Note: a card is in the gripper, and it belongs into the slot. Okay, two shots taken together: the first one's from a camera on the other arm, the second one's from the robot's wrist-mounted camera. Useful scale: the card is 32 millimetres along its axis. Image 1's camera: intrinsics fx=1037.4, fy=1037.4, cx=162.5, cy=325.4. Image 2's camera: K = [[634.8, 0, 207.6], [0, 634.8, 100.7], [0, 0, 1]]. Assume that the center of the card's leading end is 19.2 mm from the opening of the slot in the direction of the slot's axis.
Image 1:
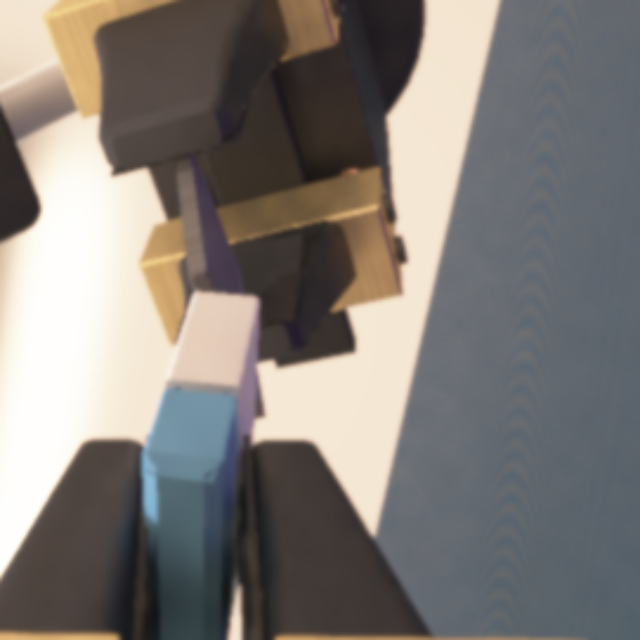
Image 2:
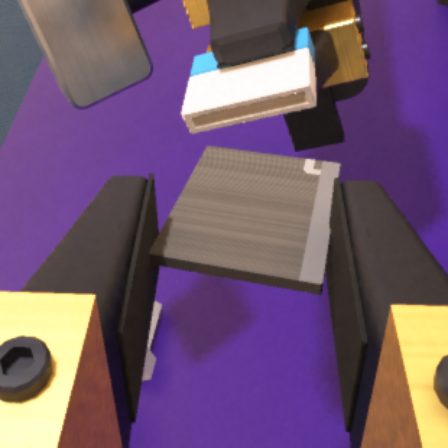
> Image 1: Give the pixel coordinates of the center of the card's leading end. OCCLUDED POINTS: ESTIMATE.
(229, 351)
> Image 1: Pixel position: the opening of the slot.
(224, 411)
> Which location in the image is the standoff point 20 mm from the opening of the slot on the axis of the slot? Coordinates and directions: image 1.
(250, 303)
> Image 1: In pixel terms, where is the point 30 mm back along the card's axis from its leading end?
(209, 215)
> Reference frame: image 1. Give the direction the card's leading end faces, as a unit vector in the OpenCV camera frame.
[0.05, 0.62, -0.78]
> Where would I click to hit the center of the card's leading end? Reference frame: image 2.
(272, 158)
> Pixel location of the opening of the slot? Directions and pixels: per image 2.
(247, 110)
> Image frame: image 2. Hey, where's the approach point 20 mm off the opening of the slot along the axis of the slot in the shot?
(241, 176)
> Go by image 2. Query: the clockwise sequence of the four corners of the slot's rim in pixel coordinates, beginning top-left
(191, 118), (303, 92), (306, 102), (195, 127)
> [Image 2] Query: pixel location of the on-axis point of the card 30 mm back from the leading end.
(235, 264)
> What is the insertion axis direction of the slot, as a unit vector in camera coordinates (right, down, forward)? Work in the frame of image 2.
[0.11, -0.59, 0.80]
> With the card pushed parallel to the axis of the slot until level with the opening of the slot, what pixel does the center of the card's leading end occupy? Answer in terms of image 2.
(274, 96)
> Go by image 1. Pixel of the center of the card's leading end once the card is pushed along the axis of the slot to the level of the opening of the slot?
(203, 458)
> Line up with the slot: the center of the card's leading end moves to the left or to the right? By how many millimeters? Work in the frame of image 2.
Left, 5.3 mm
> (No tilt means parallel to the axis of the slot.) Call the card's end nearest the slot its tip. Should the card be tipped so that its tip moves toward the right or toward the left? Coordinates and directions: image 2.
Its tip should move toward the left.
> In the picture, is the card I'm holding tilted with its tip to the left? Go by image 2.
No
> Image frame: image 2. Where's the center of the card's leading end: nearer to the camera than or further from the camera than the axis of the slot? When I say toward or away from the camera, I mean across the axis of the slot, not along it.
Nearer
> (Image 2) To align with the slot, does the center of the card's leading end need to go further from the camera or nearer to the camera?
Further
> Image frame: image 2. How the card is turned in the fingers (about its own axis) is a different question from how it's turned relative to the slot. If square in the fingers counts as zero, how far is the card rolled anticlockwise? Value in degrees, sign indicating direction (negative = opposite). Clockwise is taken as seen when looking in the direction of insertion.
-1
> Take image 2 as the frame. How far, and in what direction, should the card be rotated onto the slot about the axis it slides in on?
19 degrees counterclockwise
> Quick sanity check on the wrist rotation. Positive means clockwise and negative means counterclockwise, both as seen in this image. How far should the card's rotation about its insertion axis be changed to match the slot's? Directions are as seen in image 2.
-19°
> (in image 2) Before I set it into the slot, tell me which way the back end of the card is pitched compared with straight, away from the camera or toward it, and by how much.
Toward the camera by 11°
